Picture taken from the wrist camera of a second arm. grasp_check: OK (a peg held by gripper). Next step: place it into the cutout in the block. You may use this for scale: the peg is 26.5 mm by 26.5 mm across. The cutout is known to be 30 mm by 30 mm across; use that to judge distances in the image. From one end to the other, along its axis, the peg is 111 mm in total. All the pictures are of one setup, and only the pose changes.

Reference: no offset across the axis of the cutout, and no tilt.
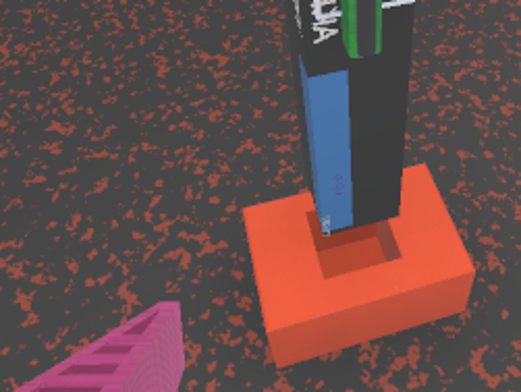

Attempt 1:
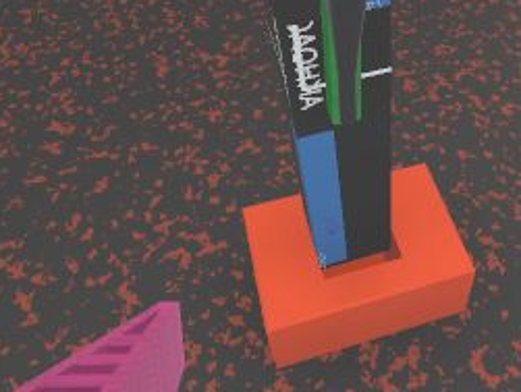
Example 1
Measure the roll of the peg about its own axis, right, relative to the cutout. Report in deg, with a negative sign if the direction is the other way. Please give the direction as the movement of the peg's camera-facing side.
0
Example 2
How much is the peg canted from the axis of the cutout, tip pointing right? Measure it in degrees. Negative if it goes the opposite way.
+2
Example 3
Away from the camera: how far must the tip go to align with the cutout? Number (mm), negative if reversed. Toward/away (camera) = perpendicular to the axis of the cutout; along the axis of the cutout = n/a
+0.6
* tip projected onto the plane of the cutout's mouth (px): (346, 236)

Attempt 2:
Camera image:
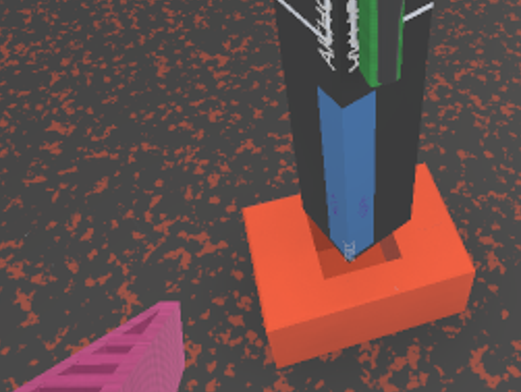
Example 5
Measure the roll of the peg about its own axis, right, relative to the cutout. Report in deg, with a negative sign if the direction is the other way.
+21
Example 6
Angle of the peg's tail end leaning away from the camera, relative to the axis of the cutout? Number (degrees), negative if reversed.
0
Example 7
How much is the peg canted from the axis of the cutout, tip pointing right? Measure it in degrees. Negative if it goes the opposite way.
0
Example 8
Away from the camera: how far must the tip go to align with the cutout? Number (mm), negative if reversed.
+7.4
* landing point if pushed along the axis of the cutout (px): (357, 251)

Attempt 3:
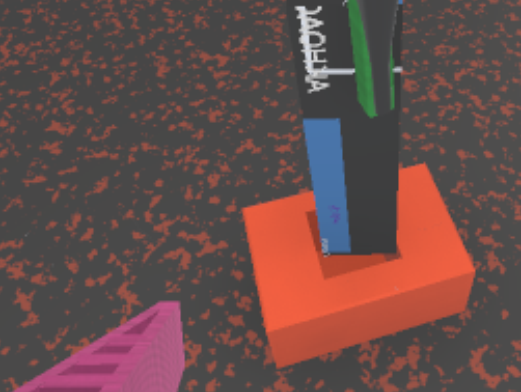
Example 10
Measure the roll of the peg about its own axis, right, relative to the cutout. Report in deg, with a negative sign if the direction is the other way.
-16
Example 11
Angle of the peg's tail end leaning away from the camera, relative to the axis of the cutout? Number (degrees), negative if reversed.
+1
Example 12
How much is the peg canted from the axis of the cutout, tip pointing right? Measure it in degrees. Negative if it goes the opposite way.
+1
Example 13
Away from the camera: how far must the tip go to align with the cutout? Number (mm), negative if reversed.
-1.0
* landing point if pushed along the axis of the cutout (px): (359, 231)

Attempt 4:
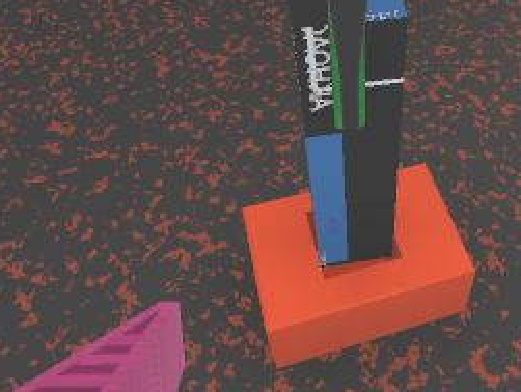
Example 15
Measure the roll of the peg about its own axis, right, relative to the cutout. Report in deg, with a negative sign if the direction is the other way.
-7
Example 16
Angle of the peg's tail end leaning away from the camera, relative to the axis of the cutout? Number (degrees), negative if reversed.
0
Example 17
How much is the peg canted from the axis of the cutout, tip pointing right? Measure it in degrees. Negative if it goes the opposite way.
0
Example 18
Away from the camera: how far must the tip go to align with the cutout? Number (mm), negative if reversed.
+0.4
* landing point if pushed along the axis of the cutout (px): (351, 235)

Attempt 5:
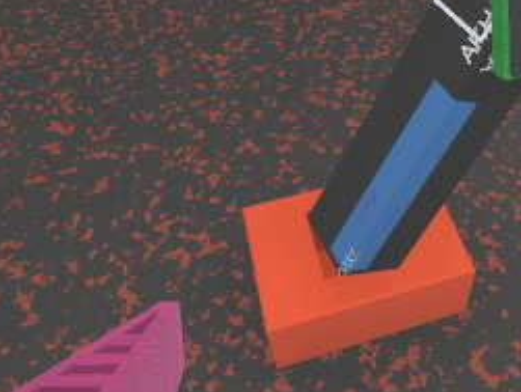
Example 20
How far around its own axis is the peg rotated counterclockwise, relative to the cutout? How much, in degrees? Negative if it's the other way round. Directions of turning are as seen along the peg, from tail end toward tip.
+11
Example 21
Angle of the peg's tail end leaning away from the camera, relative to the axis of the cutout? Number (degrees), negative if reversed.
+18
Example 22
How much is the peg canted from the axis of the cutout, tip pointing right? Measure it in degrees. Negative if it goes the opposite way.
-28
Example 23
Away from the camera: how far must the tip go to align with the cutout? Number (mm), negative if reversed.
+10.2
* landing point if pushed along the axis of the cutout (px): (353, 258)

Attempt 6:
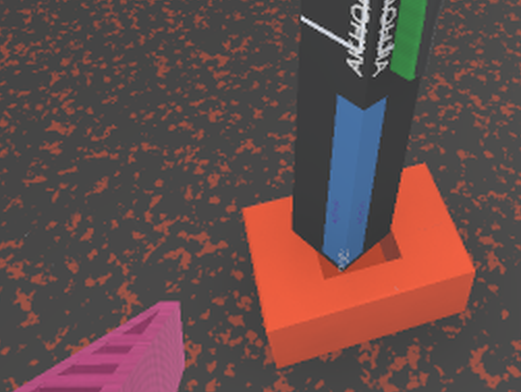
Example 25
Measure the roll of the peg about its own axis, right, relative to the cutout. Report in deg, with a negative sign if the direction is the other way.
+31
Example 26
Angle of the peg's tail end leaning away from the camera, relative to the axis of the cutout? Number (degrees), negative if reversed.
+9
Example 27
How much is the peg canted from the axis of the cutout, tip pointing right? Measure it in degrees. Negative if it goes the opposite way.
-7
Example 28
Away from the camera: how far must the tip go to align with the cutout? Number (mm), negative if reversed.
+0.2
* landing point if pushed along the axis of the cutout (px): (341, 235)

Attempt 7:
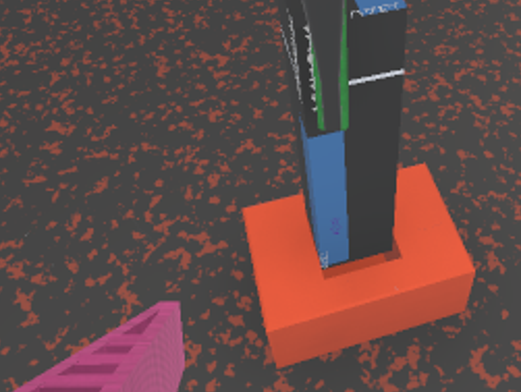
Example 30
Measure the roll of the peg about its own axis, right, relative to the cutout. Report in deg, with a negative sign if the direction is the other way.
0
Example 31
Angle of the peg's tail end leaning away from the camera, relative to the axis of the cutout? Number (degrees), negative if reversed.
0
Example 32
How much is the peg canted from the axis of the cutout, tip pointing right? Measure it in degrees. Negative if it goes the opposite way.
0
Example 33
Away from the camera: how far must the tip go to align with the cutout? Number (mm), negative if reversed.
+0.4
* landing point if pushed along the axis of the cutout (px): (348, 235)
